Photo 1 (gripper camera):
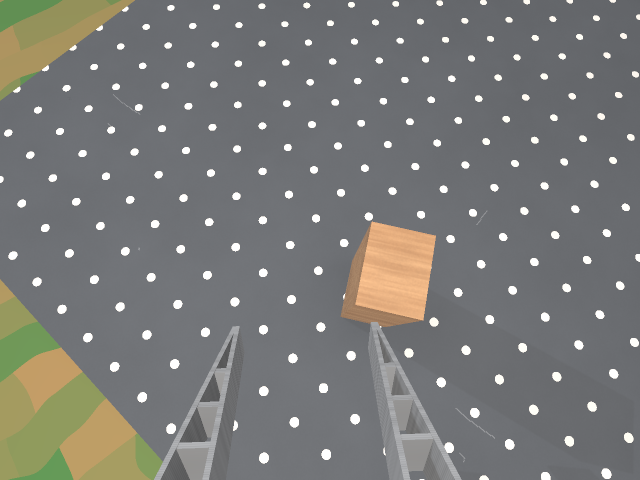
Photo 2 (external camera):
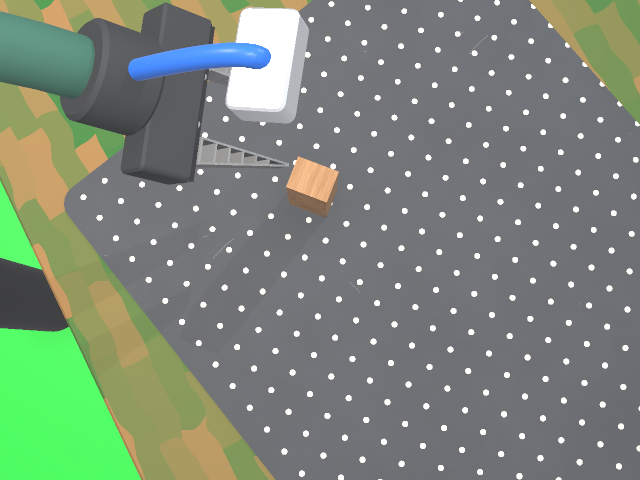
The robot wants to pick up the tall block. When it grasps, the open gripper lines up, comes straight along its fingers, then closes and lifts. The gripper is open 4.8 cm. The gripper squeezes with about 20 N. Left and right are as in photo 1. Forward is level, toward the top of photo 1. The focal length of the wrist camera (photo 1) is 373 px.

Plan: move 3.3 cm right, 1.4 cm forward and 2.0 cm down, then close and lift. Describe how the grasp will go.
It's held firmly, and lifts cleanly.

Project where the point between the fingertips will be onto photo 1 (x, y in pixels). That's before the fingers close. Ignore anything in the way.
(381, 305)

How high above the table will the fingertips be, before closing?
4.5 cm

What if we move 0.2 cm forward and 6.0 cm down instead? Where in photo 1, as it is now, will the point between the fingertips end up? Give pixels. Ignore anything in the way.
(307, 333)

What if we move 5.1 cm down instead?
(307, 338)

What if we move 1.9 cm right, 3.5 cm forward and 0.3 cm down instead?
(353, 250)

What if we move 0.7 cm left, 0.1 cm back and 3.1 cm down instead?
(291, 339)

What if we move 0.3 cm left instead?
(299, 338)

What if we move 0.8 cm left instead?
(285, 337)

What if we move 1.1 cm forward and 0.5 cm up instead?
(306, 307)
